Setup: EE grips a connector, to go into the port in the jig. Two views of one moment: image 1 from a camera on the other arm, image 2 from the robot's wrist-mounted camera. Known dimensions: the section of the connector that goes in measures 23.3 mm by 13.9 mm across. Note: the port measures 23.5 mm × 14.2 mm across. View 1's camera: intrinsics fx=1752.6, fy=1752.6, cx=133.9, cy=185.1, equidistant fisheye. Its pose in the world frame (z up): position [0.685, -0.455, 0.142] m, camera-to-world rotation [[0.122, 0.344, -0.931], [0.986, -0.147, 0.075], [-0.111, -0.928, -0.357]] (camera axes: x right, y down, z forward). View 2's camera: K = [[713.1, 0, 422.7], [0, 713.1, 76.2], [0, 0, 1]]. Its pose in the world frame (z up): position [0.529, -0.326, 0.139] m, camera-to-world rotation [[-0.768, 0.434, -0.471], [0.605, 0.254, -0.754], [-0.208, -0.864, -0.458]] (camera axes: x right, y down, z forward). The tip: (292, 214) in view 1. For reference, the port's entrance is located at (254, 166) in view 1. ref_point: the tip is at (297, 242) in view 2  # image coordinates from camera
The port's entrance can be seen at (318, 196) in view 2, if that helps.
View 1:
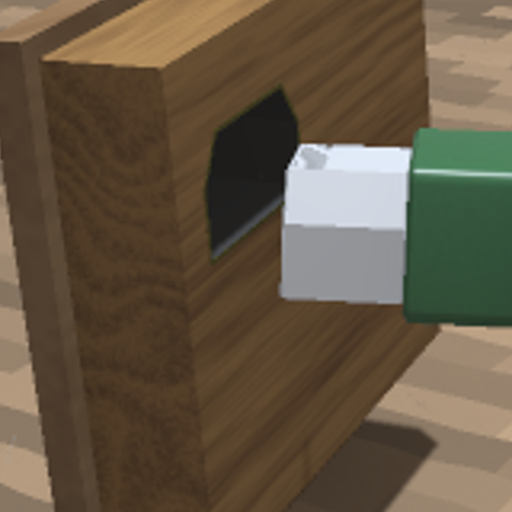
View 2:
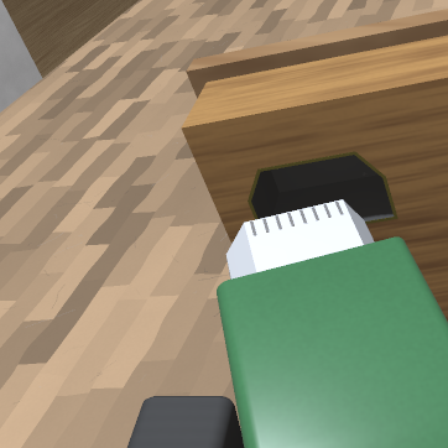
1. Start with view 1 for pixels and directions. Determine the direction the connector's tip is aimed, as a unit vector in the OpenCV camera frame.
[-0.98, -0.05, 0.18]

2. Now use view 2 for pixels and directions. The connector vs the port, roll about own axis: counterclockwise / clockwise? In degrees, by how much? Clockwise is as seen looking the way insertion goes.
12 degrees clockwise

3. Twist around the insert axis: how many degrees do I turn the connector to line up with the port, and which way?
12°, counterclockwise

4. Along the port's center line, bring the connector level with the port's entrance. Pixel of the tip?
(303, 217)

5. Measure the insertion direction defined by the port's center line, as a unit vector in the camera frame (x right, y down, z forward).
[0.00, -0.47, 0.88]

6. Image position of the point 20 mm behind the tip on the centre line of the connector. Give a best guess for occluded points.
(327, 330)

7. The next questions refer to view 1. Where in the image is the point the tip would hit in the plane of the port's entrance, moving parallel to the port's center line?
(241, 208)

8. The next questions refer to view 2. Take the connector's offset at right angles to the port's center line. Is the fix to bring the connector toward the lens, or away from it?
Toward the lens, 5 mm.

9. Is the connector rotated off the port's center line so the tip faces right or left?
Left

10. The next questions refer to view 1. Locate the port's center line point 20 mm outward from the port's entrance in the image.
(410, 182)

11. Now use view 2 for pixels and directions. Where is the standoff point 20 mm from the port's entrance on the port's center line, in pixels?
(301, 279)

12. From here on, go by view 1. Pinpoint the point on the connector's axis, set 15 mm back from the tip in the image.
(421, 220)

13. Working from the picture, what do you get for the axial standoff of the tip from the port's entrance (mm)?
7
